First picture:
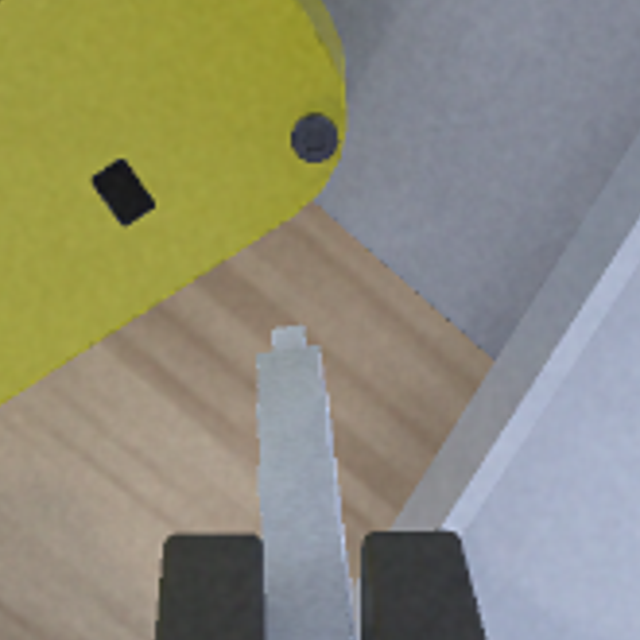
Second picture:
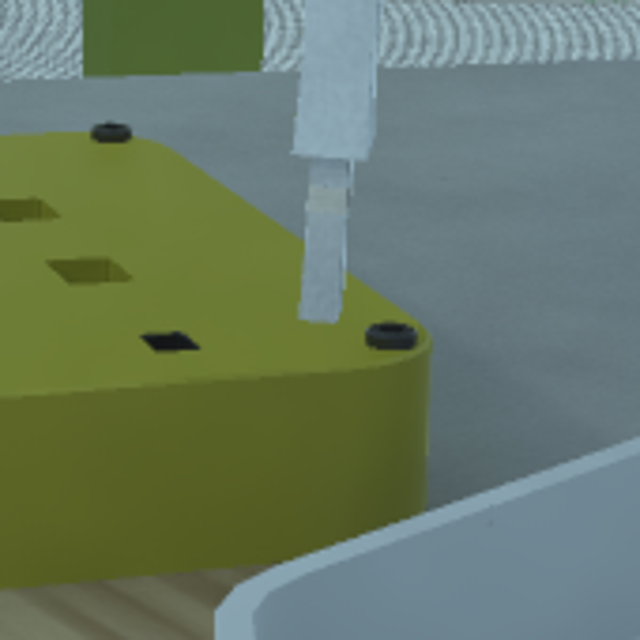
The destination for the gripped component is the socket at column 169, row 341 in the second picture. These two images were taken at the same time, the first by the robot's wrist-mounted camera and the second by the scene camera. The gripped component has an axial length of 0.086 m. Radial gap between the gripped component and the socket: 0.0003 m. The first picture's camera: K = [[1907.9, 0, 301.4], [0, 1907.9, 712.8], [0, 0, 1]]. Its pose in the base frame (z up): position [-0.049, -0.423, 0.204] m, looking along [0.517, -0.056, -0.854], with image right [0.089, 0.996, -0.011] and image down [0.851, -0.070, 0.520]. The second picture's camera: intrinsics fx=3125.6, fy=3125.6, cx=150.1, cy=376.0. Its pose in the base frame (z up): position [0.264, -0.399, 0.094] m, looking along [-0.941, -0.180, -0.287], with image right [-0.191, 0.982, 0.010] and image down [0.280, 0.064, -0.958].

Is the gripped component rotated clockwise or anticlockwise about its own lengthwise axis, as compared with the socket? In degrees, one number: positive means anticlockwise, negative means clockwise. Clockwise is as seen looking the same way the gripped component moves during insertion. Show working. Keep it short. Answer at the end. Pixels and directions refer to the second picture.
Across its tip, its midline runs from (301, 313) to (339, 317)
Matched to the socket, that would run from (302, 315) to (338, 315)
So it's rolled about 25° clockwise
Final answer: -25
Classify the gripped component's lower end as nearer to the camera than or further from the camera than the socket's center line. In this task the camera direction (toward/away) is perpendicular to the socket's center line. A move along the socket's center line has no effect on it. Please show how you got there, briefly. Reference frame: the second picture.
The second picture: tip at (320, 315), socket at (169, 341)
The first picture: tip at (291, 349), socket at (123, 192)
Let g be the gap along the axis, d the offset away from the second picture's camera, and s the offset to the right in the second picture
s ≈ 12.8 mm
In the second picture it looks 2.3 mm out along the axis: 0.96 g + 0.28 d - 0.01 s = 2.3
In the first picture it looks 8.7 mm out along the axis: 0.29 g - 0.79 d - 0.54 s = 8.7
Solving: g = 7.5 mm, d = -17.0 mm
Final answer: nearer
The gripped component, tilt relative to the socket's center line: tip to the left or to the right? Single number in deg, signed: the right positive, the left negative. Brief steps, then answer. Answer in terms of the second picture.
Tip at (320, 315)
20 mm back along its center line: (339, 75)
If it were straight, that would be at (326, 76)
The difference has a component of 12.6 px to the right
At about 12.4 px/mm, that's 12.6 / 12.4 = 1.0 mm
Its back end leans asin(1.0 / 20) = 3° that way, so its tip points to the left
Final answer: -3
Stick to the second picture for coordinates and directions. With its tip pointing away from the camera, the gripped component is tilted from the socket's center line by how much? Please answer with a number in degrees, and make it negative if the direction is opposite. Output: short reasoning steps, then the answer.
If it were straight, the gripped component would be seen about 75° from end-on
It's seen about 77° from end-on
Its back end leans 77 - 75 = 2° further from the camera, so its tip points nearer to the camera
Final answer: -2
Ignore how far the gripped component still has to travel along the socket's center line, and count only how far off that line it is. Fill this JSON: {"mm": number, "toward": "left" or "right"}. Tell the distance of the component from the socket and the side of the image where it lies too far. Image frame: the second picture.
{"mm": 12.8, "toward": "right"}
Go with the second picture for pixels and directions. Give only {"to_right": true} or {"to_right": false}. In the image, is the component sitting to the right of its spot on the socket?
{"to_right": true}
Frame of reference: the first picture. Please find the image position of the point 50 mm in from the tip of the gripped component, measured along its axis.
(305, 551)
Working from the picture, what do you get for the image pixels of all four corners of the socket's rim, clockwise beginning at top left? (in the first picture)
(90, 179), (122, 158), (155, 205), (123, 226)
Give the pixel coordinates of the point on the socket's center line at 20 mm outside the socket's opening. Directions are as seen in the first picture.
(102, 257)
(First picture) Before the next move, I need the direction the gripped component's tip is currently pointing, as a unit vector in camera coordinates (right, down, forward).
[-0.03, -0.47, 0.88]
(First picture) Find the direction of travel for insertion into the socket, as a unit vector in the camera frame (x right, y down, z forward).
[0.01, -0.52, 0.85]
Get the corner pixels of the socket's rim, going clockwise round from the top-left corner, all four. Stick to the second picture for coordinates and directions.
(139, 335), (181, 332), (200, 348), (158, 351)
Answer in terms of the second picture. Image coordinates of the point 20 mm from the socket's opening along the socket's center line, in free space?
(172, 119)
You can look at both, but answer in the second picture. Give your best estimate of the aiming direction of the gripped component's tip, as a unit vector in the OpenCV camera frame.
[-0.06, 0.97, 0.24]
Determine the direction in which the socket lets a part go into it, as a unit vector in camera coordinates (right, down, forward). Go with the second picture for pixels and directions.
[-0.01, 0.96, 0.29]
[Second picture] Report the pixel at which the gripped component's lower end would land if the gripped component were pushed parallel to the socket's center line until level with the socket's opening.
(318, 401)
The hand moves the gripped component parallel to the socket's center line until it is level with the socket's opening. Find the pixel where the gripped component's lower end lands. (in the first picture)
(292, 324)
